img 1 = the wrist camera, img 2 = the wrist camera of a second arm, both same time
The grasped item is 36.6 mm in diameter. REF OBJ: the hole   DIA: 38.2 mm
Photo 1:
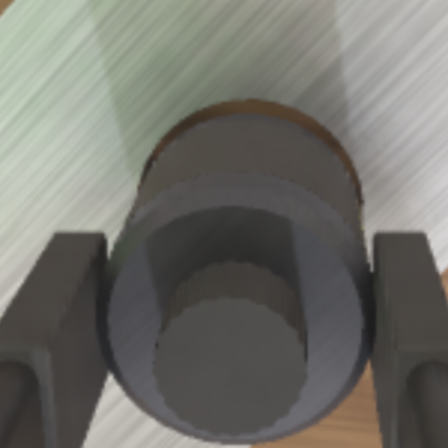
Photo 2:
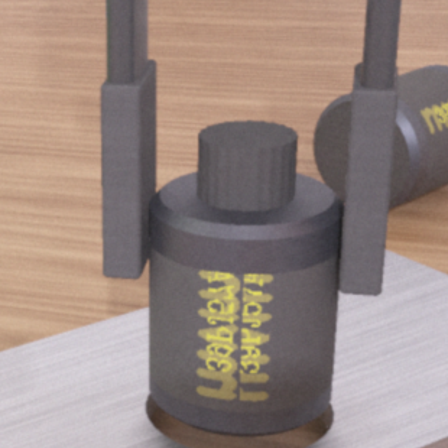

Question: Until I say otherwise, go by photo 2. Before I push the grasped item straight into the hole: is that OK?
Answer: Yes. It's lined up and straight, so guide it straight in.

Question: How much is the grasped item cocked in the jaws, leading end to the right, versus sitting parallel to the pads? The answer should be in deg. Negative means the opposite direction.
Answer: 0.0
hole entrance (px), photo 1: (250, 211)
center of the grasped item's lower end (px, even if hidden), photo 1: (249, 220)
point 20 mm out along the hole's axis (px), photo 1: (244, 252)
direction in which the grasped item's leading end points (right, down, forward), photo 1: [0.00, -0.35, 0.94]
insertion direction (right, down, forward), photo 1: [0.00, -0.35, 0.94]
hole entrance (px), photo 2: (238, 408)
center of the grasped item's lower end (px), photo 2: (238, 395)
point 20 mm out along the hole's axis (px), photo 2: (241, 321)
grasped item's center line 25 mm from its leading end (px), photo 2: (242, 285)
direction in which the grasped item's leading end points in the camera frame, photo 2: [0.06, 0.91, 0.40]
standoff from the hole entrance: 3.2 mm
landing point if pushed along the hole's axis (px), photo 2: (238, 409)
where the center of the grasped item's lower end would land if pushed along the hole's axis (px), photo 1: (250, 214)
